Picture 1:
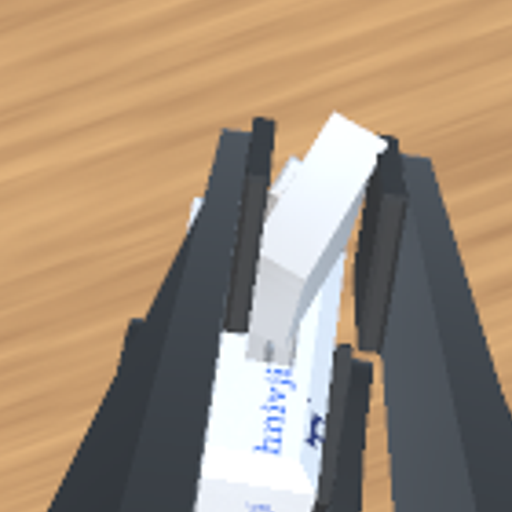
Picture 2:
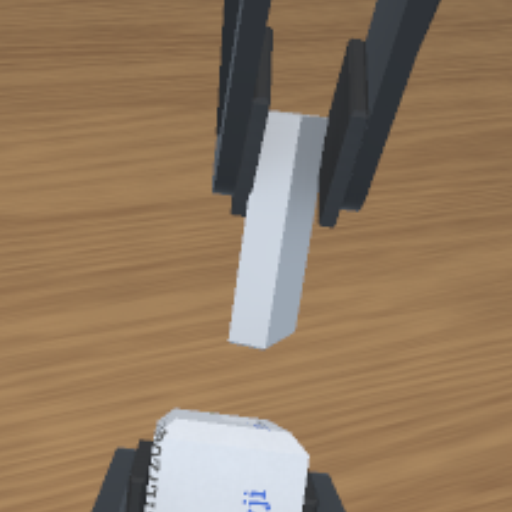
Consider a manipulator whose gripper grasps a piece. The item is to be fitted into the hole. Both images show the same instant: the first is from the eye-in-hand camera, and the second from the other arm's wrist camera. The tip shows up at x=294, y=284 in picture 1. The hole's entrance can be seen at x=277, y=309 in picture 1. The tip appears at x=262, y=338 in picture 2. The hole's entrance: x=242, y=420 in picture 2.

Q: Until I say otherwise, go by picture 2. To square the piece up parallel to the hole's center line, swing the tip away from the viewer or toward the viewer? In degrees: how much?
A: Toward, 15°
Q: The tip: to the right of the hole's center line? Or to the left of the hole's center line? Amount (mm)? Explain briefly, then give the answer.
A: Tip at x=262, y=338, hole at x=242, y=420
Gap along the axis ≈ 11.2 mm
Pushed straight in, it lands at x=251, y=422
Its miss has a component of 9.8 px to the right
Scale that way ≈ 7.46 px/mm
Offset = 9.8 / 7.46 = 1.3 mm
Final answer: Right, 1.3 mm
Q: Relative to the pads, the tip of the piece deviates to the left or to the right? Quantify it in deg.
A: 0°
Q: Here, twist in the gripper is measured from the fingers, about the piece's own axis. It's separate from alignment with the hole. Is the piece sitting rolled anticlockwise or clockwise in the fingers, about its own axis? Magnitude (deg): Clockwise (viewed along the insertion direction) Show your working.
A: Across its tip, its midline runs from x=244, y=334 to x=280, y=342
Square in the fingers, that would run from x=243, y=335 to x=281, y=340
So it's rolled about 23° clockwise
Final answer: Clockwise, 23°
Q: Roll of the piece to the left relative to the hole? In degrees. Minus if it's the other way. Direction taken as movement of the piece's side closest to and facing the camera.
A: +22
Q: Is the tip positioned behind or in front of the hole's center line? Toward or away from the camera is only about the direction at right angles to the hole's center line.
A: In front
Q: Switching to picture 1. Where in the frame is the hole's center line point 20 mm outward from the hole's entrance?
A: x=297, y=209
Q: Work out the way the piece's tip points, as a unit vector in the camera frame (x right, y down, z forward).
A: [-0.05, 0.38, 0.92]
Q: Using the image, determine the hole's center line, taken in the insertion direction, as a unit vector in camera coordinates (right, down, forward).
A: [-0.09, 0.60, 0.79]
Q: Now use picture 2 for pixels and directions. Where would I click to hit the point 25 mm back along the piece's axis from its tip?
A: x=292, y=142
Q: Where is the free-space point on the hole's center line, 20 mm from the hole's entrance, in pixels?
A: x=260, y=272
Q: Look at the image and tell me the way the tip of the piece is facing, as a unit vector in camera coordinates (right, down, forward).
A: [-0.13, 0.94, 0.32]
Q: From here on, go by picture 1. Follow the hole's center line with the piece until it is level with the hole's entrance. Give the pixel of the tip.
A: x=282, y=337
